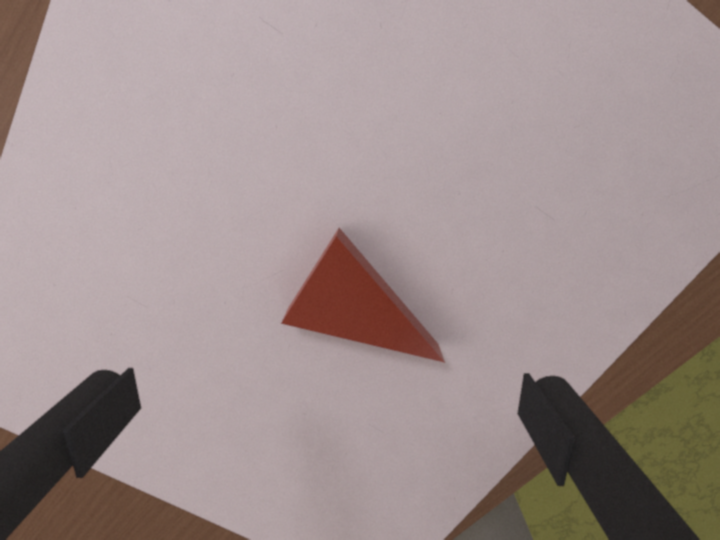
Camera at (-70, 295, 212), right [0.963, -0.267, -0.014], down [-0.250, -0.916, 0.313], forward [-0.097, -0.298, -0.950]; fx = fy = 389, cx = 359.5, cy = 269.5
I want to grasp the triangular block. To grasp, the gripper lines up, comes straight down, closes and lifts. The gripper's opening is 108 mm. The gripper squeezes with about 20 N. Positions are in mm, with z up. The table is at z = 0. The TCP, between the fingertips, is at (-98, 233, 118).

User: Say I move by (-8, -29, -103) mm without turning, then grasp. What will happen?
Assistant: It's held firmly, and lifts cleanly.

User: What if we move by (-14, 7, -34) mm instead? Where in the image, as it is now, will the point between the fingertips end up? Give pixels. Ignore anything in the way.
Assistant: (295, 327)

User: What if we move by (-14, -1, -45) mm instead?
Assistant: (304, 333)
